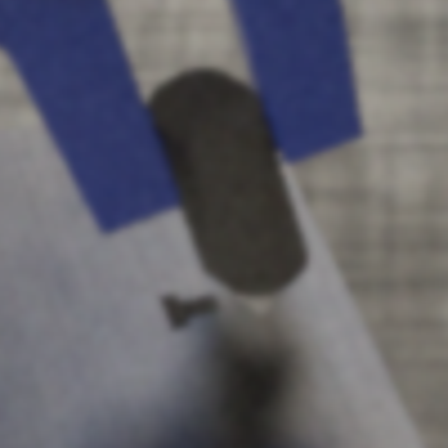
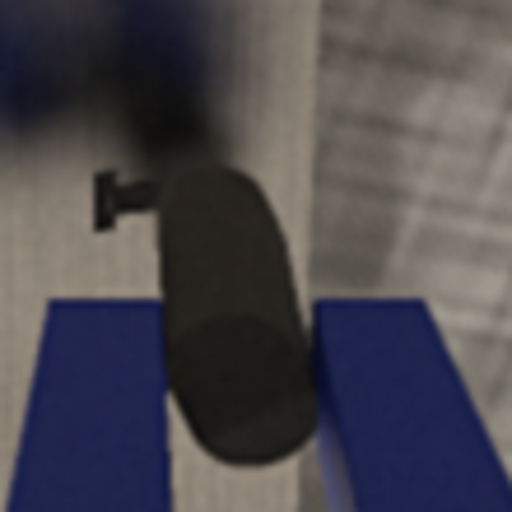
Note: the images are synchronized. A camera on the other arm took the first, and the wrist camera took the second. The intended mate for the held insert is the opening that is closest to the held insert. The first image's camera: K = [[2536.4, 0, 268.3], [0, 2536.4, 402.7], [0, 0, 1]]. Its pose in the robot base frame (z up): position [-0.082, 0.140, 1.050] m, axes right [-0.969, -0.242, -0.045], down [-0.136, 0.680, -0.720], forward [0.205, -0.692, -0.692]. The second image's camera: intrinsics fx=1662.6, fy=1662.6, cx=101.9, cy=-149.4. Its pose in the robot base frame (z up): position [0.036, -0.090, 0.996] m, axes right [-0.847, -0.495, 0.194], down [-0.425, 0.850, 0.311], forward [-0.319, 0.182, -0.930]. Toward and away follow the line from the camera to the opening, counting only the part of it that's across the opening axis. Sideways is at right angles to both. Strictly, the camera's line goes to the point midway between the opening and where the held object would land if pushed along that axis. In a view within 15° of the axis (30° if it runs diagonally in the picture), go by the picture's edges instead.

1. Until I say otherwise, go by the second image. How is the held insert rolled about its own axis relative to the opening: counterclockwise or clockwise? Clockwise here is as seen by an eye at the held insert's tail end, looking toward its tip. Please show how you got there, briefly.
Across its tip, its midline runs from (190, 215) to (245, 193)
Matched to the opening, that would run from (188, 204) to (248, 204)
So it's rolled about 24° counterclockwise
=> Counterclockwise

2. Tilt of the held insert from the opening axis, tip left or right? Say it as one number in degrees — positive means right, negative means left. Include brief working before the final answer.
Tip at (218, 204)
20 mm back along its center line: (237, 349)
If it were straight, that would be at (291, 348)
The difference has a component of 49.8 px left
At about 14.22 px/mm, that's 49.8 / 14.22 = 3.5 mm
Its tail end leans asin(3.5 / 20) = 10° that way, so its tip points right
=> 10

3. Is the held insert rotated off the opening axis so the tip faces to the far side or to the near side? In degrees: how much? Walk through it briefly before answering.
If it were straight, the held insert would be seen about 34° from end-on
It's seen about 30° from end-on
Its tail end leans 34 - 30 = 4° to the near side, so its tip points to the far side
=> 4° to the far side

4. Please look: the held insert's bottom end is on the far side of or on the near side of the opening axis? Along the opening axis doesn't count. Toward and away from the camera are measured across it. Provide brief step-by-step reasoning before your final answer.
The second image: tip at (218, 204), opening at (126, 199)
The first image: tip at (265, 291), opening at (192, 307)
Let g be the gap along the axis, d the offset away from the second image's camera, and s the offset to the right in the second image
s ≈ 6.6 mm
In the second image it looks 3.2 mm out along the axis: 0.54 g + 0.84 d - 0.04 s = 3.2
In the first image it looks 1.0 mm out along the axis: 0.75 g - 0.55 d + 0.37 s = 1.0
Solving: g = 0.7 mm, d = 3.6 mm
=> Far side
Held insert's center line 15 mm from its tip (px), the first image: (228, 182)
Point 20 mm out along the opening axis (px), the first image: (178, 151)
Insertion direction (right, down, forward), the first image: [0.04, 0.72, 0.69]
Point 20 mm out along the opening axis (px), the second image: (186, 344)
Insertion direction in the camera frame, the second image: [-0.19, -0.31, 0.93]
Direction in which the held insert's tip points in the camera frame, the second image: [0.00, -0.31, 0.95]
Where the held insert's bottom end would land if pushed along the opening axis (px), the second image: (215, 199)
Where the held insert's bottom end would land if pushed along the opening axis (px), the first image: (265, 296)

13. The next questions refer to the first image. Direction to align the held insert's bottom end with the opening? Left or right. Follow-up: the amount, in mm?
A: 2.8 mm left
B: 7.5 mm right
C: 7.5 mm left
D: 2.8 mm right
C

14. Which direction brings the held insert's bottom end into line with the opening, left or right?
Left

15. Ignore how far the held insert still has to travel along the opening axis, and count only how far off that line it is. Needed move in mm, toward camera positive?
0.8 mm

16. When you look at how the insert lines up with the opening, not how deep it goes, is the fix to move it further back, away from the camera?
No

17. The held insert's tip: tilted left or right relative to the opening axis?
Right

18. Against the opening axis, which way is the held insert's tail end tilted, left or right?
Left
